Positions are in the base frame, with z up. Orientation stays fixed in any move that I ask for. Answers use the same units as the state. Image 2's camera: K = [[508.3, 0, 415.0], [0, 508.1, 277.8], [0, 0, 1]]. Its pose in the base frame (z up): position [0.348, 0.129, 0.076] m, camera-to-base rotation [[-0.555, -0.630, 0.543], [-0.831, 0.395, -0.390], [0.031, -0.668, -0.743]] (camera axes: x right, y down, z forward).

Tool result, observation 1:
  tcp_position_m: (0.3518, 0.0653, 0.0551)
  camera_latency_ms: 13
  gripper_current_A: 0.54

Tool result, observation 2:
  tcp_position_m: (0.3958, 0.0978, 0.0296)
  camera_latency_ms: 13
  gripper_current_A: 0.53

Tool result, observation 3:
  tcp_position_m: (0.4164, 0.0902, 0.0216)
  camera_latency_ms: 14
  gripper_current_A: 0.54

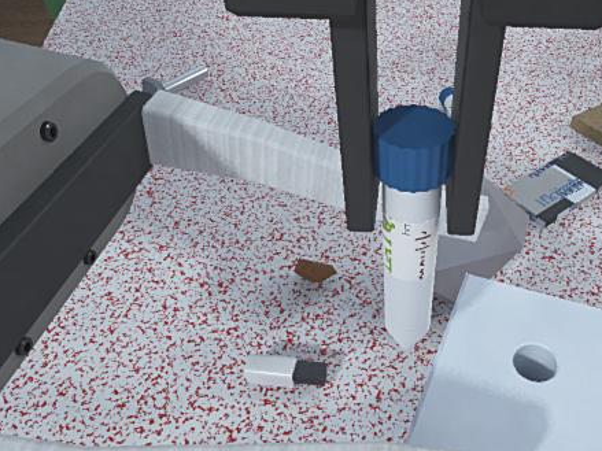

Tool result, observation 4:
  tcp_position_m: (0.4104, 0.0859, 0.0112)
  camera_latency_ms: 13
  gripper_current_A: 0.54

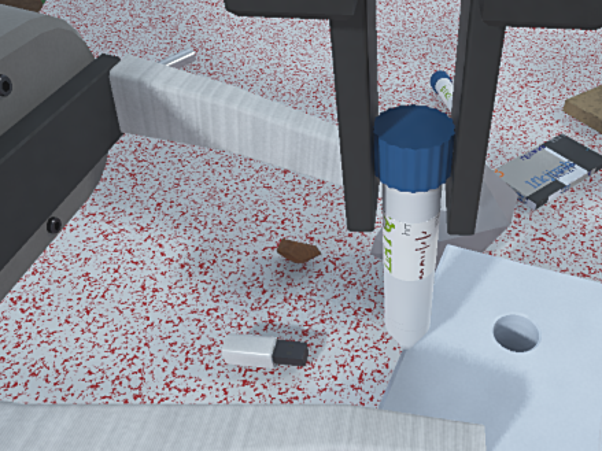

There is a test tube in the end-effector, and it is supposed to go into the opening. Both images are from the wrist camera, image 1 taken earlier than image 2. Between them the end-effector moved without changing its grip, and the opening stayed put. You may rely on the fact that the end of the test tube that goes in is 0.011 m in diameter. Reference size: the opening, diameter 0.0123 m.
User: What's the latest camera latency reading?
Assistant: 13 ms

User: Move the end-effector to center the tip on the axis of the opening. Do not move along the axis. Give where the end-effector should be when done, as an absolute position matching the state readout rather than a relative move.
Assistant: (0.3985, 0.0588, 0.0112)

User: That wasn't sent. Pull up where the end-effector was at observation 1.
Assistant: (0.3518, 0.0653, 0.0551)
